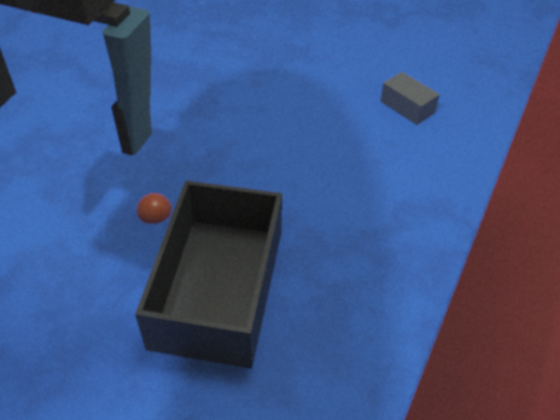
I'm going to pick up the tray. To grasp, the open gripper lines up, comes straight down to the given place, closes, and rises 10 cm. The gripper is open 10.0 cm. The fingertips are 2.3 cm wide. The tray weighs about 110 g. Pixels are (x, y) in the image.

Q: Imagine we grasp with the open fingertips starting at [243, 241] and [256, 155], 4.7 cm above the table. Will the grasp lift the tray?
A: Yes.
